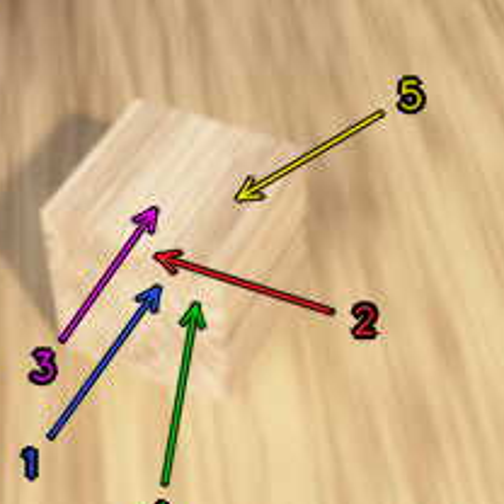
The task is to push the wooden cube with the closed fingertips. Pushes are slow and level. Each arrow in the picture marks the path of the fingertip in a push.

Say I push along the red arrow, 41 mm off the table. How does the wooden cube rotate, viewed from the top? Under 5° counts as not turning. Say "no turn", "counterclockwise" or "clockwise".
clockwise
